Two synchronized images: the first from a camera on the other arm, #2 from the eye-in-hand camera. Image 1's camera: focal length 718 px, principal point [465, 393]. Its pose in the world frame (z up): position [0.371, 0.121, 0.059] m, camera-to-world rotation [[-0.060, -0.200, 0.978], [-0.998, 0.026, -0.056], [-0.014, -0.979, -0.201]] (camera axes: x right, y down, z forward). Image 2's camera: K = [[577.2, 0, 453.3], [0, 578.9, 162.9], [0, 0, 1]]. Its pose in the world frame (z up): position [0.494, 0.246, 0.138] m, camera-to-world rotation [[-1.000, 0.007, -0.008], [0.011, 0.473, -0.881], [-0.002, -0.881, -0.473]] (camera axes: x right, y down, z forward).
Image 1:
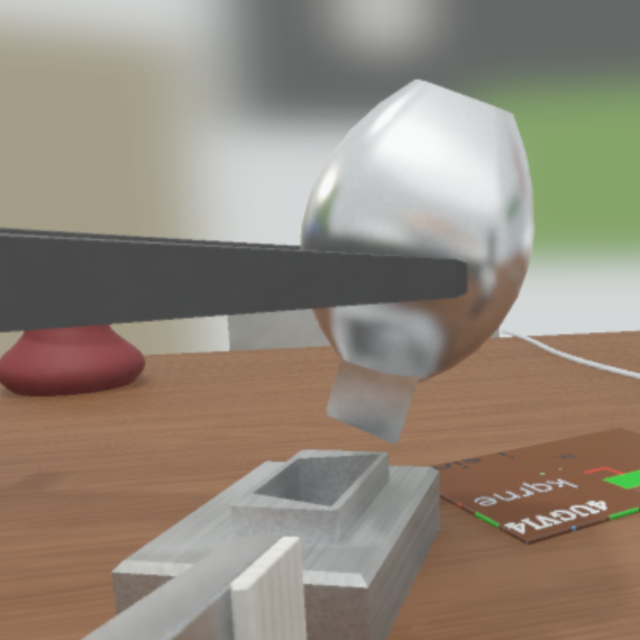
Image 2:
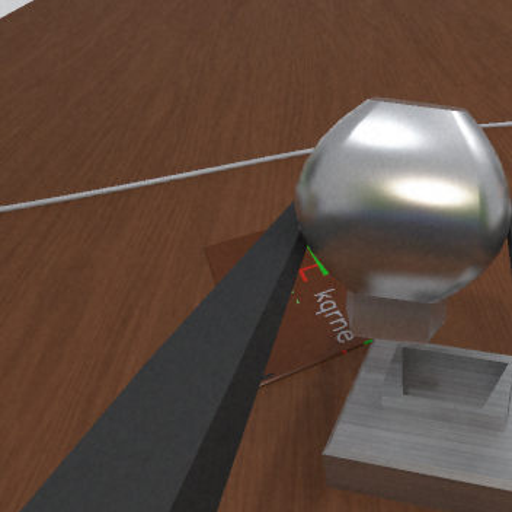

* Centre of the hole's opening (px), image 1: [317, 476]
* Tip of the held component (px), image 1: [368, 409]
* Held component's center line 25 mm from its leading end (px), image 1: [406, 289]
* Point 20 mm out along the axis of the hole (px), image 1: [311, 365]
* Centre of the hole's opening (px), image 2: [448, 377]
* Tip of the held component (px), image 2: [392, 329]
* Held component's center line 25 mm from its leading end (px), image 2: [402, 237]
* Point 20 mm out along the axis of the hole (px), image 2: [448, 318]
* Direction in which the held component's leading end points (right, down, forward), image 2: [-0.13, 0.98, 0.16]
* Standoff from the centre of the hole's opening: 8.6 mm
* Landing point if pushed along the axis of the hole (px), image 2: [393, 352]
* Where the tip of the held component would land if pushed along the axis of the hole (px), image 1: [370, 451]
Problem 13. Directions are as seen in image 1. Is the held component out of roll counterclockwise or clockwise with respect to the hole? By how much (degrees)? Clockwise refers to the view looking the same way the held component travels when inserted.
Counterclockwise, 10°
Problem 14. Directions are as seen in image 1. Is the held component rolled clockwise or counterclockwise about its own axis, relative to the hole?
Counterclockwise
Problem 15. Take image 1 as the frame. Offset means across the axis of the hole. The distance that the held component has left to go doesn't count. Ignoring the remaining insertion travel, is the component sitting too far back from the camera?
Yes.
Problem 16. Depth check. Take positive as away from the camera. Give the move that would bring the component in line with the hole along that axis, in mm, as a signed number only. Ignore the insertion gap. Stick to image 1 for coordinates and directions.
-13.7
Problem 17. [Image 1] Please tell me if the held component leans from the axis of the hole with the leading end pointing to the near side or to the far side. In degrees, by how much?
Far side, 10°
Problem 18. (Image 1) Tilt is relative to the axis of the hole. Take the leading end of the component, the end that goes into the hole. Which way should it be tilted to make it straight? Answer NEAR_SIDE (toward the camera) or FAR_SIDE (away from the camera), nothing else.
NEAR_SIDE
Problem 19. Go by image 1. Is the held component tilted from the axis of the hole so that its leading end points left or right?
Left
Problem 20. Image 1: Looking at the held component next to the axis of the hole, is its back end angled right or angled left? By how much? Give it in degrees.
Right, 18°
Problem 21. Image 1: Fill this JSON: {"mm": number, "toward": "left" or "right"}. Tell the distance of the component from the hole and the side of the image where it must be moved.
{"mm": 10.0, "toward": "left"}
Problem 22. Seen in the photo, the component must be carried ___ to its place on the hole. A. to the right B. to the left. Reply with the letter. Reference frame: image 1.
B
